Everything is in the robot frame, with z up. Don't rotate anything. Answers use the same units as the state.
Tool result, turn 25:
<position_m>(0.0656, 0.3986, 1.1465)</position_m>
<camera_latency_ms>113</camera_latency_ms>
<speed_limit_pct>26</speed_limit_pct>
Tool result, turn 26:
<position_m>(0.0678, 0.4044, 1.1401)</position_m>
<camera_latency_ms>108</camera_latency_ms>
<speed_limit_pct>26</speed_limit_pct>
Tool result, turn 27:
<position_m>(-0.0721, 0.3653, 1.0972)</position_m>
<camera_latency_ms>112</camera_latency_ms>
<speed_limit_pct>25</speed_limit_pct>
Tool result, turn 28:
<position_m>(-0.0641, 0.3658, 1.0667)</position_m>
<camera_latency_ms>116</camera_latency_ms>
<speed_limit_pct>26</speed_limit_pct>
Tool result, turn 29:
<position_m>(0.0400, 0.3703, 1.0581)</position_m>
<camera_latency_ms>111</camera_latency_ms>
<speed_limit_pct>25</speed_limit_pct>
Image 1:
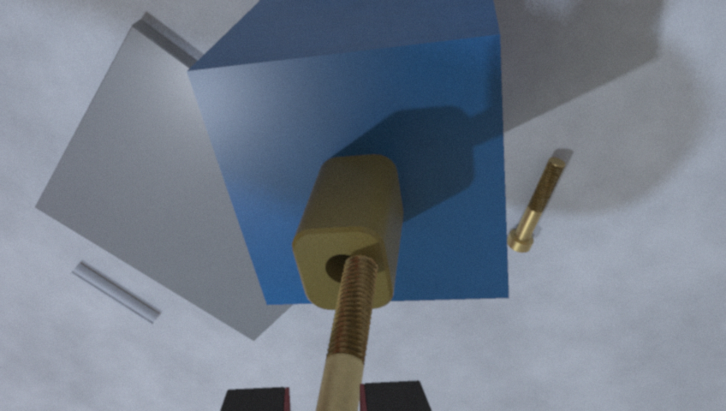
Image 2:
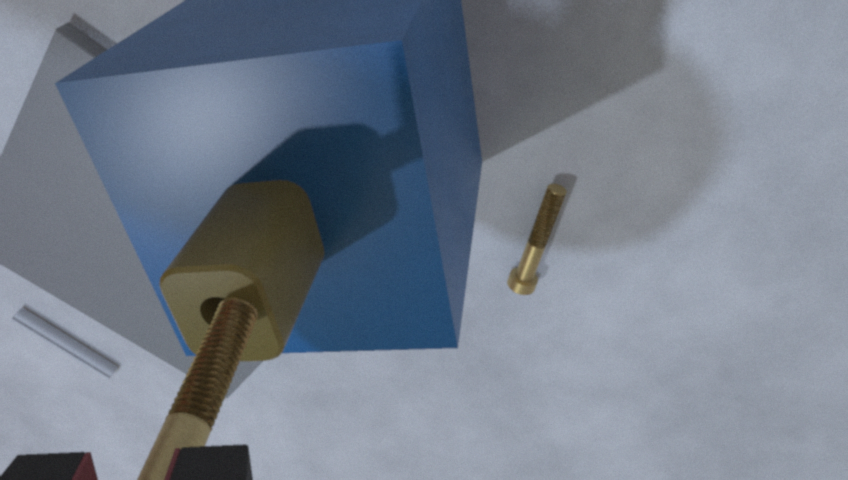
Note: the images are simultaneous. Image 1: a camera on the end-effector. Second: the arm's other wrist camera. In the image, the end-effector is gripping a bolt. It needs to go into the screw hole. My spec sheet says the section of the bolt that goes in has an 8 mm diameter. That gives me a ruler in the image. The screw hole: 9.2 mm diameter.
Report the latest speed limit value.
25%
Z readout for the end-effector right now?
1.0581 m
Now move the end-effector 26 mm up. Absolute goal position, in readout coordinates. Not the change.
(0.0400, 0.3703, 1.0841)
